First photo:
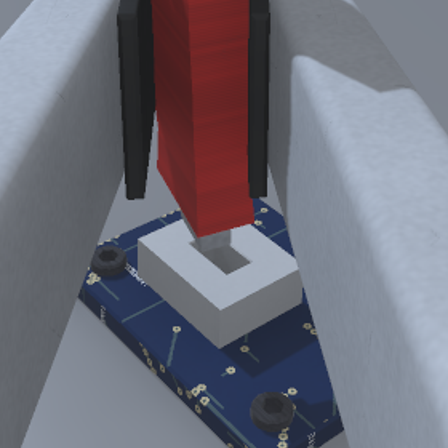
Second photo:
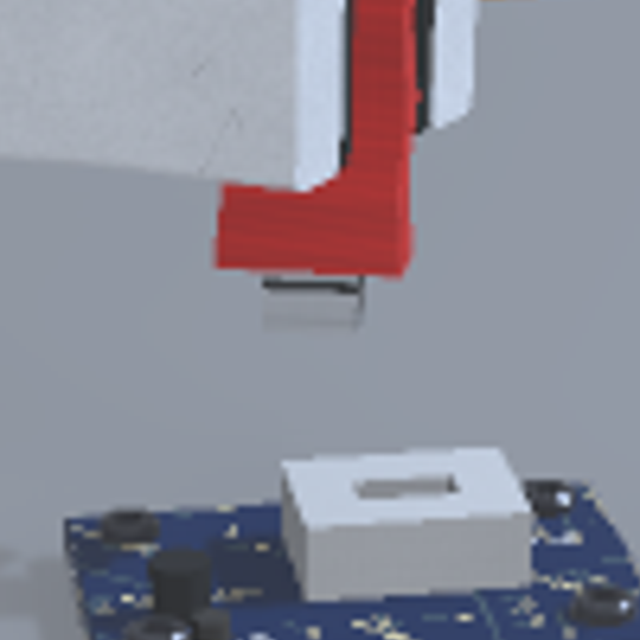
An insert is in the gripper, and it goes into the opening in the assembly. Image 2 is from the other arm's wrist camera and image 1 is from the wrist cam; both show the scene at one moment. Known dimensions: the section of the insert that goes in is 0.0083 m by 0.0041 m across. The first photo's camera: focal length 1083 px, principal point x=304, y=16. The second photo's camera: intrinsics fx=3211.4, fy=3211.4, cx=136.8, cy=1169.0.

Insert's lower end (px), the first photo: x=205, y=230
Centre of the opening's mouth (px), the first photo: x=220, y=252
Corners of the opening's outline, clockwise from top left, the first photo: x=189, y=243, x=214, y=231, x=251, y=261, x=226, y=273
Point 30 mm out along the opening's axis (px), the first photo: x=227, y=71
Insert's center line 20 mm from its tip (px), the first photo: x=200, y=100
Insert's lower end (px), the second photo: x=312, y=328
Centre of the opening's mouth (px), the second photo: x=404, y=486
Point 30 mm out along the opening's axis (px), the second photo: x=409, y=140
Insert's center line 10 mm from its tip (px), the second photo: x=314, y=212
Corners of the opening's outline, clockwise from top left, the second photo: x=351, y=480, x=449, y=473, x=458, y=492, x=359, y=499
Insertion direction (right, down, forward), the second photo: [0.03, 0.83, 0.56]
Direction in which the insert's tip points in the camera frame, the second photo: [0.01, 0.86, 0.51]
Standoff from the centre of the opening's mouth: 12 mm
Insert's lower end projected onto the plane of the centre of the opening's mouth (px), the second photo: x=312, y=456
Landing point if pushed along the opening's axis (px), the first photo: x=203, y=300

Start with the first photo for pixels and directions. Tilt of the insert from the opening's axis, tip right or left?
Right

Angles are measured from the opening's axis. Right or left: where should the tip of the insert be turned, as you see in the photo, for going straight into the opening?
left

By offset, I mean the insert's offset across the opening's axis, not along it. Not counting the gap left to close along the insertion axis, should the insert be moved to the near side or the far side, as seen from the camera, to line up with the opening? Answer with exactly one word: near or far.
far

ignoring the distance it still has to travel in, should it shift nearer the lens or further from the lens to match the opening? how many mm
further from the lens, 11 mm

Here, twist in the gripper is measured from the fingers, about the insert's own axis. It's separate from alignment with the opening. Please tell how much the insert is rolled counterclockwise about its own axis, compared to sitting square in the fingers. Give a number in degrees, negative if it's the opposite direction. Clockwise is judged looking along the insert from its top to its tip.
21

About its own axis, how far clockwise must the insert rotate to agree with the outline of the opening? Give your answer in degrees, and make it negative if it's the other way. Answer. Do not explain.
-18

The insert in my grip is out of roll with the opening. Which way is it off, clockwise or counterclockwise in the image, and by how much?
Clockwise, by 18°.

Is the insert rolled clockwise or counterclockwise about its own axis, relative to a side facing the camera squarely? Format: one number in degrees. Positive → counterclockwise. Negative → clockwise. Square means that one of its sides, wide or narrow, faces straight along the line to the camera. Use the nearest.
19
